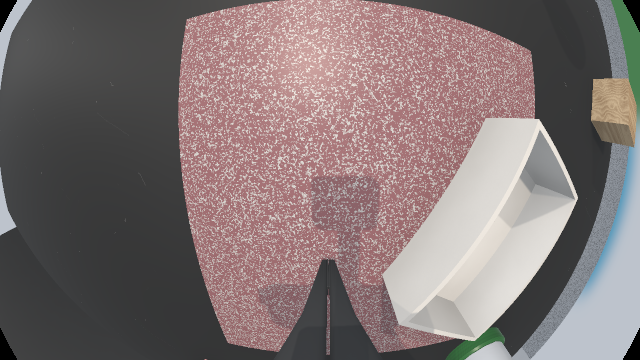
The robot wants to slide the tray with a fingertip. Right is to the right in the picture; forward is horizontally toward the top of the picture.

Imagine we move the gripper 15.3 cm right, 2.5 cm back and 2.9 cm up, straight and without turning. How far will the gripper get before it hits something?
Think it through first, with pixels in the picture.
Path of the gripper's tip: [328, 262] to [510, 287]
Height above the table: 0.5 cm to 3.4 cm
After 3.6 cm, a finger hits the tray at [407, 317].
Answer: About 3.6 cm

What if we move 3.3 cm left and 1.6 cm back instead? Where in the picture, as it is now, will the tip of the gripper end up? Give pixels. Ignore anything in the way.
[282, 278]

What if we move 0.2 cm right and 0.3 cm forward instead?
[331, 259]
